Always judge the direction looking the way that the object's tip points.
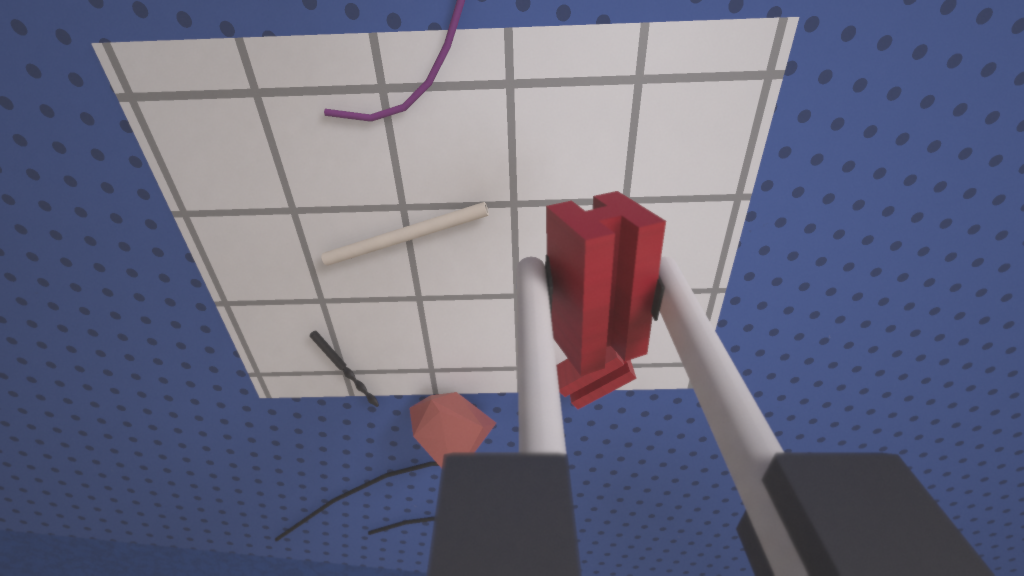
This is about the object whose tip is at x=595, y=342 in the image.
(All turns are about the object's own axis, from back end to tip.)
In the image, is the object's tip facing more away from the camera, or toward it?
away

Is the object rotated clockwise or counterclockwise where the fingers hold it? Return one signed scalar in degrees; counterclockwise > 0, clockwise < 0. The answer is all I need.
21

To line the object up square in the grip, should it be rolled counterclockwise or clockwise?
clockwise
